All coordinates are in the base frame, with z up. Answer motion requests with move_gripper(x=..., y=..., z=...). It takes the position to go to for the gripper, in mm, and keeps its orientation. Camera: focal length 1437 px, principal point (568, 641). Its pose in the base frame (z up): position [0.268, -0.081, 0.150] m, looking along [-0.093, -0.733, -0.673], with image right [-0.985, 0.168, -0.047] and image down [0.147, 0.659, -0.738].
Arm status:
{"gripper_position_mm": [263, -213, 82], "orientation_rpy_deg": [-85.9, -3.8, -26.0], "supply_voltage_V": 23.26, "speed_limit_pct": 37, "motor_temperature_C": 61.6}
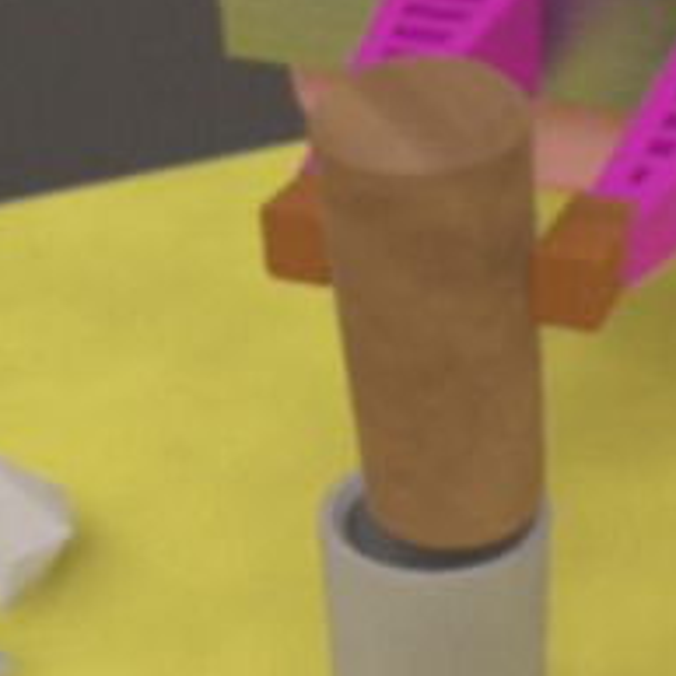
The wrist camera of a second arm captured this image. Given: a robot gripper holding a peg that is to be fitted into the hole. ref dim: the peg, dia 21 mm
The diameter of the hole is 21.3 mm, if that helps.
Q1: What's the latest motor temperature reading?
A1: 61.6 C

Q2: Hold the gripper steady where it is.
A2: move_gripper(x=263, y=-213, z=82)

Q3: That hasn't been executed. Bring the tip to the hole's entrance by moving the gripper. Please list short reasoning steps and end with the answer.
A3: Now at [263, -213, 82]
Move by [3, 0, -1]
x: 263 + 3 = 266
y: -213 + 0 = -213
z: 82 - 1 = 81
Answer: move_gripper(x=266, y=-213, z=81)
